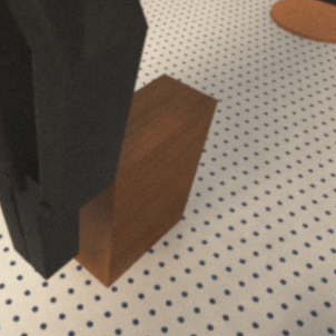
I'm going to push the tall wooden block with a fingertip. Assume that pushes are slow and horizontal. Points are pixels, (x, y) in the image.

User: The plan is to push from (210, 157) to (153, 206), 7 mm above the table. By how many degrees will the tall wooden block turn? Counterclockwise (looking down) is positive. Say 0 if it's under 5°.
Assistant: 0
